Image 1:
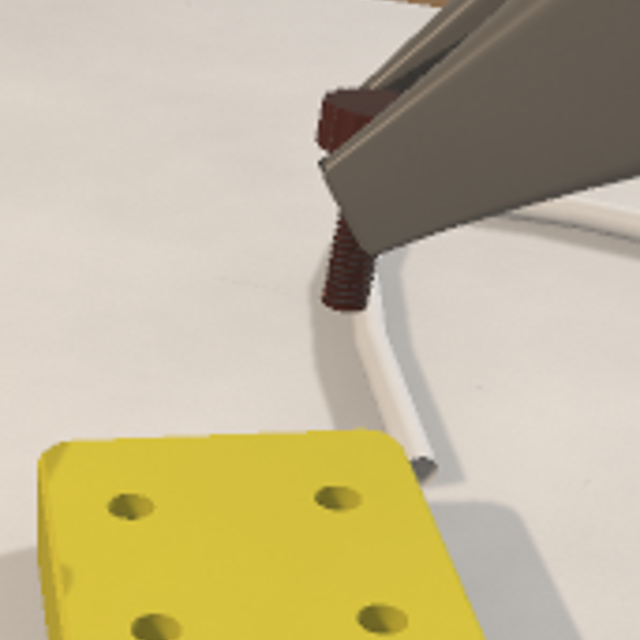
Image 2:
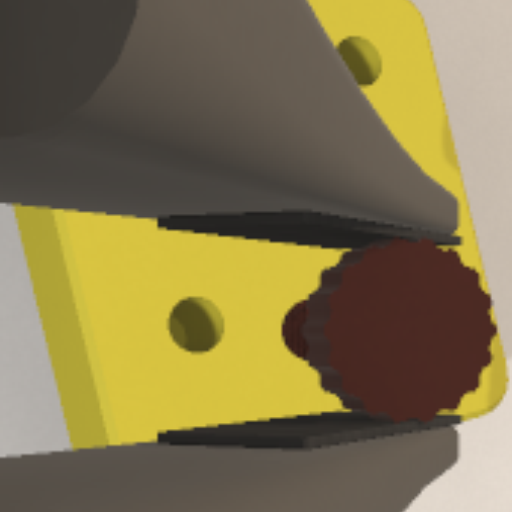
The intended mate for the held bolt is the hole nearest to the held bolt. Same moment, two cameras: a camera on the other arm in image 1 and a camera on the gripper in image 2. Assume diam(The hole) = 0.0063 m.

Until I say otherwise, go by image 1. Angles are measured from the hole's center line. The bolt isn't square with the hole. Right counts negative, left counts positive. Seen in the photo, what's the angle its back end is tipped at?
-4°

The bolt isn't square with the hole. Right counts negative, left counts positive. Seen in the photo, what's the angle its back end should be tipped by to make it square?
4°

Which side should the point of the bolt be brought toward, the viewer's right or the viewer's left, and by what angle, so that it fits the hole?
The viewer's right, 4°

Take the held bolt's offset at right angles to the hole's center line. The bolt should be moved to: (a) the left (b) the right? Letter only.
b

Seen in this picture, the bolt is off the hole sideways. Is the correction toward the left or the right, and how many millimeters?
Toward the right, 2 mm

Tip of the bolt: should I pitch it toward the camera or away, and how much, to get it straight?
Away, 7°

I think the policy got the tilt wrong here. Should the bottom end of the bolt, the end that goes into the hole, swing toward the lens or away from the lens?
away

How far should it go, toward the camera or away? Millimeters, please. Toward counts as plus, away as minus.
+4 mm

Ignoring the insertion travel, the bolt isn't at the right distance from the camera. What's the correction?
Bring it closer to the camera.
